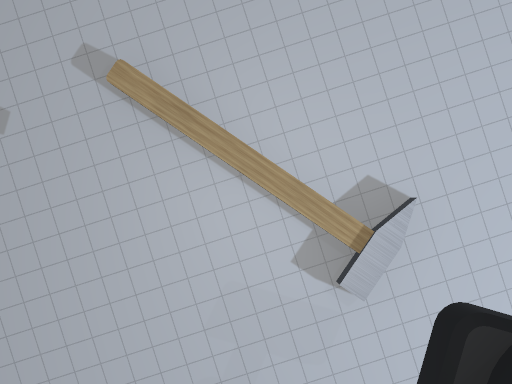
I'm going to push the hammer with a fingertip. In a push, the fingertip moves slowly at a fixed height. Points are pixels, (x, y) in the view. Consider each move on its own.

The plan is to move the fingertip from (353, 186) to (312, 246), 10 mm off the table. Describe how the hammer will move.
It slides, and turns counterclockwise by about 45° (seen from above).

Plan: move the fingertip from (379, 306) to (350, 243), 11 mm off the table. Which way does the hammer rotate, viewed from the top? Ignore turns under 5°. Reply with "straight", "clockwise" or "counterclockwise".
clockwise

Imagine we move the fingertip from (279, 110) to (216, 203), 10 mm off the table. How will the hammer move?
It slides, and turns counterclockwise by about 25° (seen from above).

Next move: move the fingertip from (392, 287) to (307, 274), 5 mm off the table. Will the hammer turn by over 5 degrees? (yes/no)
yes

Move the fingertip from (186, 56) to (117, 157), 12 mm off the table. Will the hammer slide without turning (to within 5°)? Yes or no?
No

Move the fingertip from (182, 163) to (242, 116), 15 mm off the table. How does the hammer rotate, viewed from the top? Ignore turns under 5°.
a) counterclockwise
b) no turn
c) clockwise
c

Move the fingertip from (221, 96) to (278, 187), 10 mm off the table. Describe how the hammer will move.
It slides, and turns counterclockwise by about 15° (seen from above).

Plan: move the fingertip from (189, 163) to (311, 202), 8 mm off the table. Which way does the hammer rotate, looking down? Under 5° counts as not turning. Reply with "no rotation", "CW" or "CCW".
CW

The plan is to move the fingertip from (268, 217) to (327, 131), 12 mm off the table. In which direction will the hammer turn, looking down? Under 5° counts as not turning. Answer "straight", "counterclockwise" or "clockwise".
clockwise

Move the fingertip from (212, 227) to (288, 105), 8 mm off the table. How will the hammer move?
It slides, and turns clockwise by about 35° (seen from above).
